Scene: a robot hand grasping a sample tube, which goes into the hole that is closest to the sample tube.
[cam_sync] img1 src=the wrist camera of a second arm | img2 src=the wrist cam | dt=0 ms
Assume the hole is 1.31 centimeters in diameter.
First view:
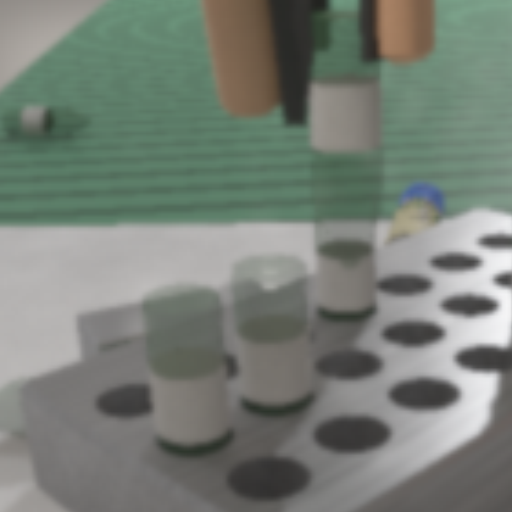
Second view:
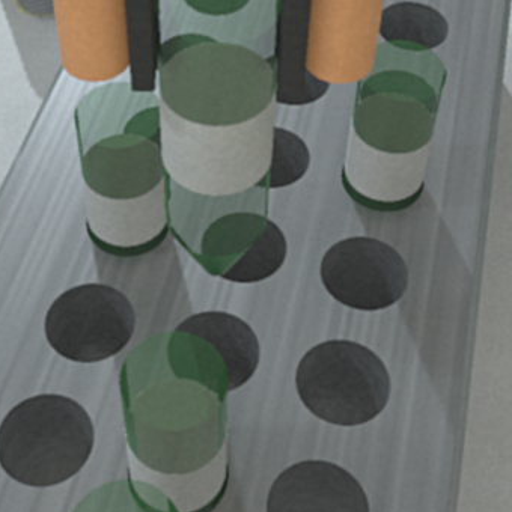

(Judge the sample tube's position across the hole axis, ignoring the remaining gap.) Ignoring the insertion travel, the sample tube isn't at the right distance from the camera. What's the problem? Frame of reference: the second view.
It's too far from the camera.

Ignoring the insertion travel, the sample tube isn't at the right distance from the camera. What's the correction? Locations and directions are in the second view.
Bring it closer to the camera.

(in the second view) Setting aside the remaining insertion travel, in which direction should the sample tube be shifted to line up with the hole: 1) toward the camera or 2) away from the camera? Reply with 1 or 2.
1
